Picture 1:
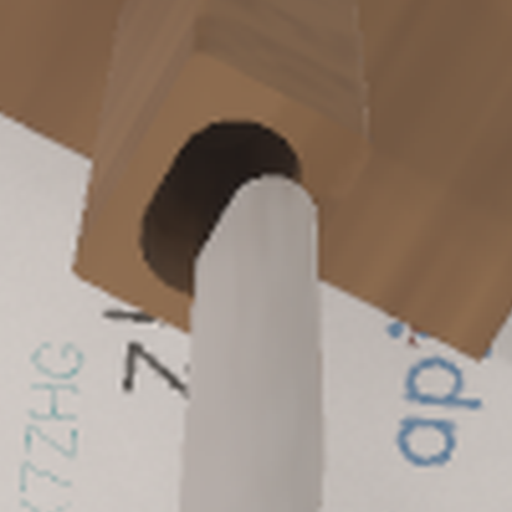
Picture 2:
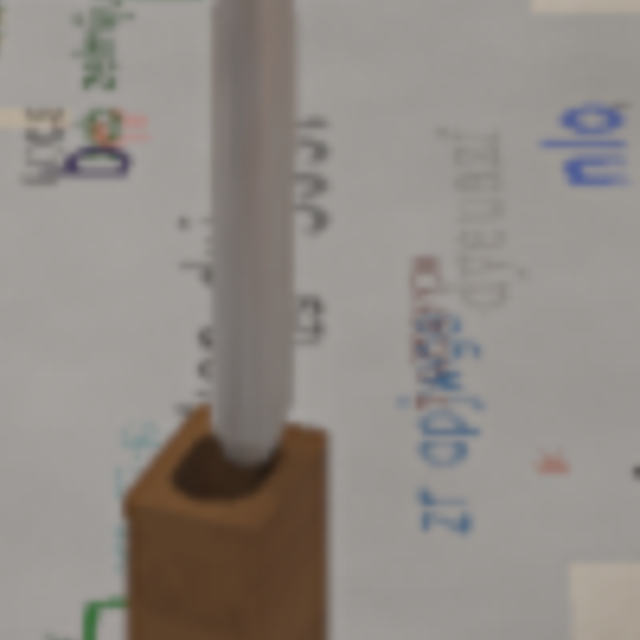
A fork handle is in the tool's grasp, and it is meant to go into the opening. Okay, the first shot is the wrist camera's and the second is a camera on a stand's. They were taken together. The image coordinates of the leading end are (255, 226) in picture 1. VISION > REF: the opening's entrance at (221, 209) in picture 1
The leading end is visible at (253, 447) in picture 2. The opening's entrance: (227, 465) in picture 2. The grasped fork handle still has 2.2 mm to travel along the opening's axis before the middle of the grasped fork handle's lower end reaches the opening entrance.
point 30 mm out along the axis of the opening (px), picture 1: (212, 368)
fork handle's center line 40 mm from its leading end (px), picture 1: (251, 455)
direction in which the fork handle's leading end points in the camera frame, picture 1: [-0.01, -0.34, 0.94]
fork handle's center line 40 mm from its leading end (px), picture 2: (253, 89)
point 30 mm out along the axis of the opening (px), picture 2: (226, 201)
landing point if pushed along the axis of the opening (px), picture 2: (253, 466)
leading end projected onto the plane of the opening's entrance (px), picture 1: (256, 215)

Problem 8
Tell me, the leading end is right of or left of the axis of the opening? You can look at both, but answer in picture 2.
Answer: right

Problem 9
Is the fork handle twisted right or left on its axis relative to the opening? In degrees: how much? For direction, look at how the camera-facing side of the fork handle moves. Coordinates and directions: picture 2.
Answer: 0°
